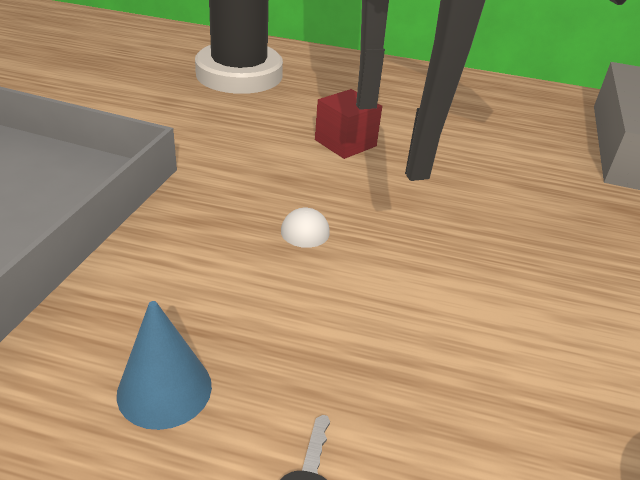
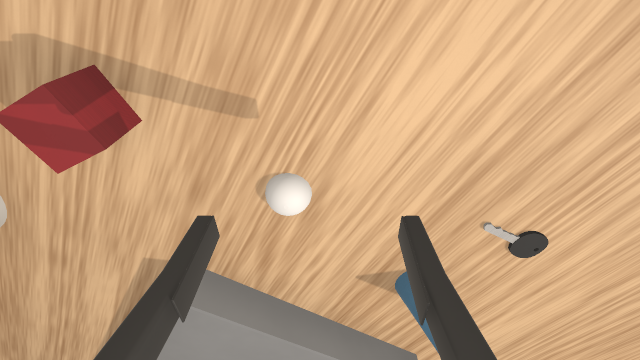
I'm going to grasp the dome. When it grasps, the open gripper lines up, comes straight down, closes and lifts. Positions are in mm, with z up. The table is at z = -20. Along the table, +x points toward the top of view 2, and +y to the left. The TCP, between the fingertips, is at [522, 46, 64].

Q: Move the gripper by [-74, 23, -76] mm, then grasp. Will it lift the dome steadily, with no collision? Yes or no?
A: No
